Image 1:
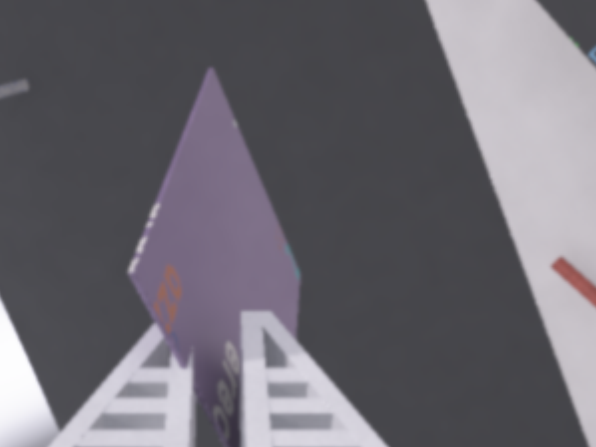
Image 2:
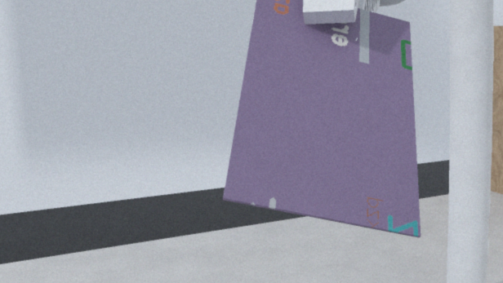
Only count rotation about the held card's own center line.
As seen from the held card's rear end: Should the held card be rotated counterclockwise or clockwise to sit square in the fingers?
Clockwise
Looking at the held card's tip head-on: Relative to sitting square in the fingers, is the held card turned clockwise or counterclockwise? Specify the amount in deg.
24° clockwise
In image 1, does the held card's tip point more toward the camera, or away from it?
Away
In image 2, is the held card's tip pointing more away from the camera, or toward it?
Toward
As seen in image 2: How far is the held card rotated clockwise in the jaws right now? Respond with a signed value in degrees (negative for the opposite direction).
24
